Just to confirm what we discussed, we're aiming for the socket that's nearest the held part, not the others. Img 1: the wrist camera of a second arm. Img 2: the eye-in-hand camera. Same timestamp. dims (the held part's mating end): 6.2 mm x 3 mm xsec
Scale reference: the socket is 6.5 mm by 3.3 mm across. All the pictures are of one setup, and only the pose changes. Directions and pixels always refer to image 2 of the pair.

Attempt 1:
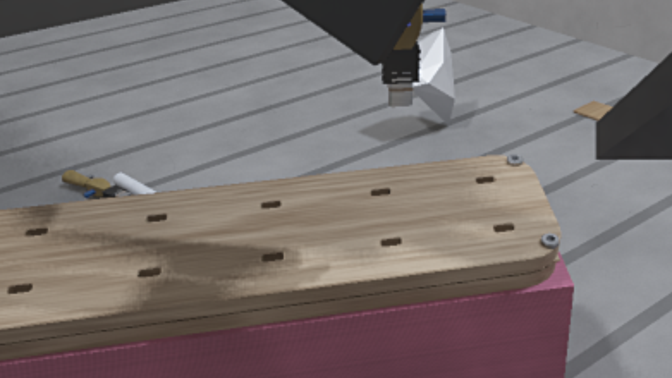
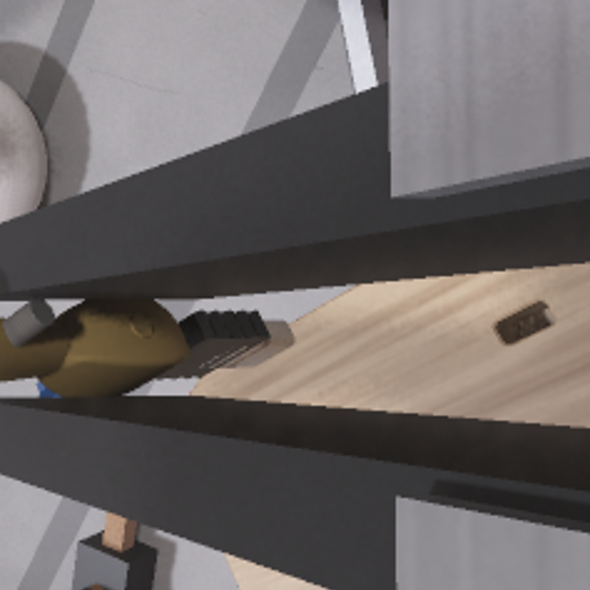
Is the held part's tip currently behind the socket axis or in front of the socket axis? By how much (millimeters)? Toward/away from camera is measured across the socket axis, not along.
behind, 4 mm
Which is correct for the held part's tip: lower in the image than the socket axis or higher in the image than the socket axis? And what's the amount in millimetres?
lower, 2 mm
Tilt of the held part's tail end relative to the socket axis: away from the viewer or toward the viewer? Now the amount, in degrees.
away, 2 degrees

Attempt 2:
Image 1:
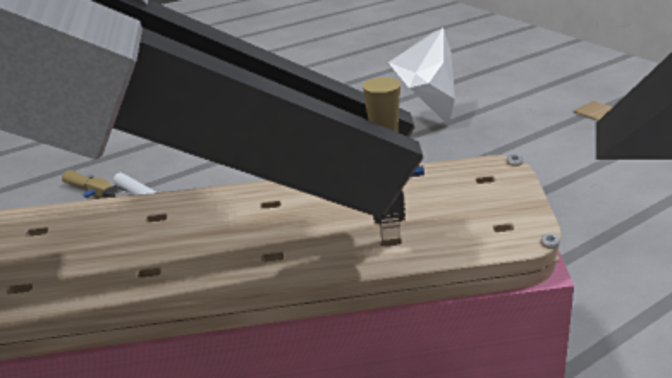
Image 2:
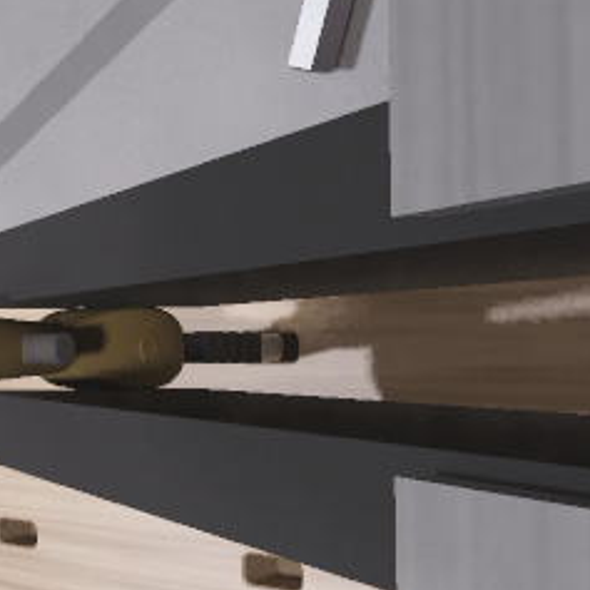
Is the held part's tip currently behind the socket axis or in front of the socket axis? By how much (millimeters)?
0 mm
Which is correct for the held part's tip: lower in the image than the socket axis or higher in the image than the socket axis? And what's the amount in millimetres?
0 mm
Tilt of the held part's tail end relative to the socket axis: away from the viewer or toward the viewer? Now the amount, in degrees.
0 degrees

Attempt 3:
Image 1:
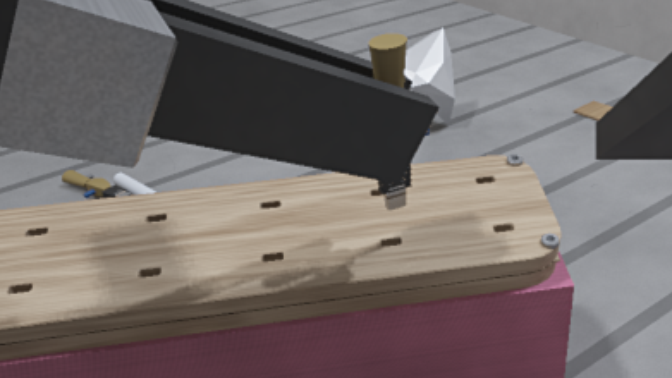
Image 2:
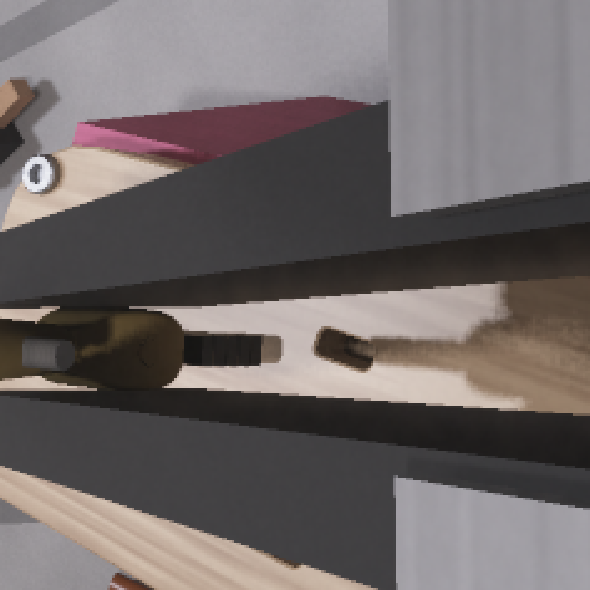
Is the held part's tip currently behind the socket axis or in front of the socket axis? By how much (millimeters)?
behind, 2 mm
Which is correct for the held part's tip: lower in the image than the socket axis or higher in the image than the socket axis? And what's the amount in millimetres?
0 mm
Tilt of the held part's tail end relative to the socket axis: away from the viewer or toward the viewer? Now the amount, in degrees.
0 degrees

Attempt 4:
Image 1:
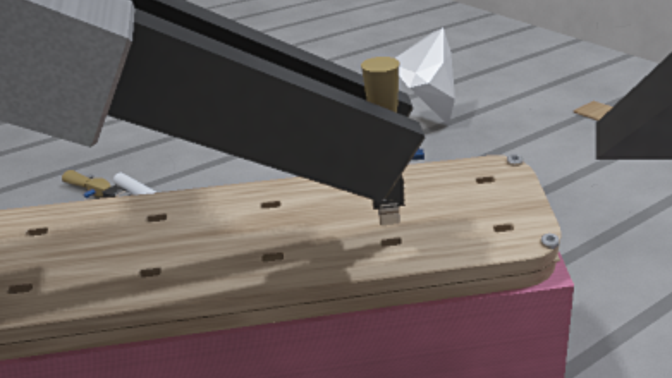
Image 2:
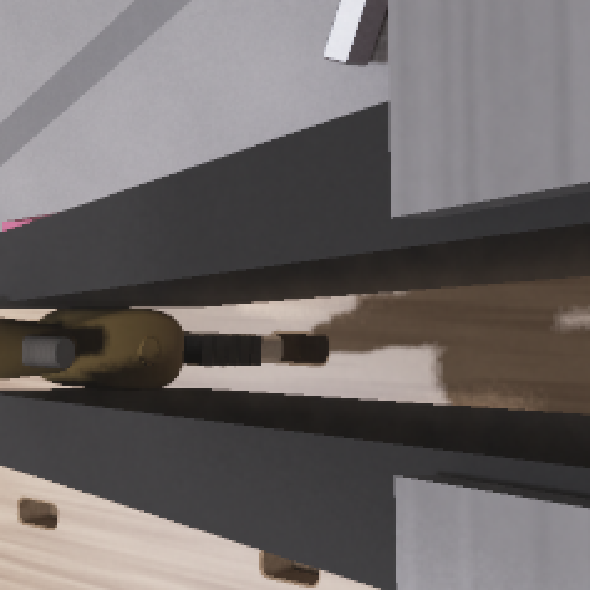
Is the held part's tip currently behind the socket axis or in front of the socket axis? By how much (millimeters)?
0 mm
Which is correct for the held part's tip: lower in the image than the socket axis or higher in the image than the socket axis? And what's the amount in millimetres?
0 mm
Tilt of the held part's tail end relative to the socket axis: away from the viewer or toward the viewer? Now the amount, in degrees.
0 degrees
